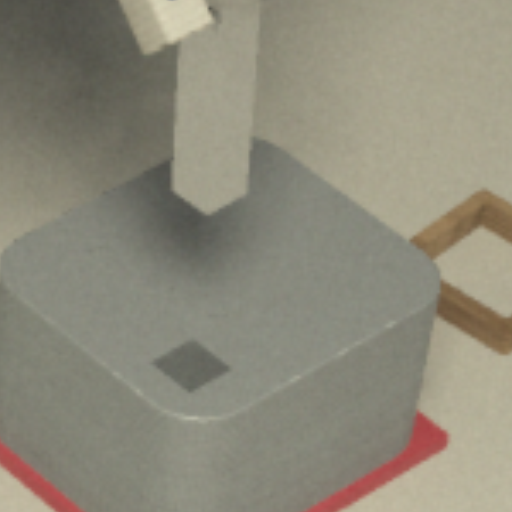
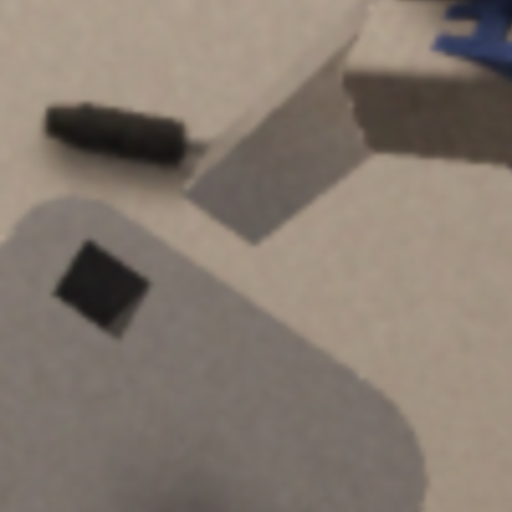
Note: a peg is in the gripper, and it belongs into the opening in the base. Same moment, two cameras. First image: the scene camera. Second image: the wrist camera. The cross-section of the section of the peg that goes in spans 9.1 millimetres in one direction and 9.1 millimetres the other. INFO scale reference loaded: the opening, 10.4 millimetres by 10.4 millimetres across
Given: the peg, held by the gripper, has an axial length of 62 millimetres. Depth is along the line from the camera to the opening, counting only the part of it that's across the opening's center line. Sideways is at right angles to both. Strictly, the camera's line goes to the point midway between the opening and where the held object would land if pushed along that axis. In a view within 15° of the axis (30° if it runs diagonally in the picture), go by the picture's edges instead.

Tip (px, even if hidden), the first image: [209, 194]
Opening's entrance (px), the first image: [191, 365]
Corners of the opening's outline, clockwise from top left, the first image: [150, 362], [193, 338], [232, 369], [189, 393]
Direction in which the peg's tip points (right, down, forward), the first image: [0.04, 0.66, 0.75]
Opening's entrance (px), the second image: [102, 288]
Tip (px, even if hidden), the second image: [230, 194]
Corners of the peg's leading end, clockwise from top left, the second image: [213, 147], [276, 191], [248, 242], [184, 197]
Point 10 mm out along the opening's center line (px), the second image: [130, 260]
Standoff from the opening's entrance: 3.66 cm
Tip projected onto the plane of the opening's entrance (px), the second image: [111, 308]
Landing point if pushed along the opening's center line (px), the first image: [189, 354]
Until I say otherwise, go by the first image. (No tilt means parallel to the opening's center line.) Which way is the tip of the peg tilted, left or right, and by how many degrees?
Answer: Right, 3 degrees
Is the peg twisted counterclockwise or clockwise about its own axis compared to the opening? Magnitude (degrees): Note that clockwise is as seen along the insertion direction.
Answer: 0 degrees
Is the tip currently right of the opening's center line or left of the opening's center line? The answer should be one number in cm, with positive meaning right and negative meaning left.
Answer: -0.05
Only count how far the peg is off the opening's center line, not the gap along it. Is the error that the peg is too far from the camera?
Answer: Yes
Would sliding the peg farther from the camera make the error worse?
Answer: Yes
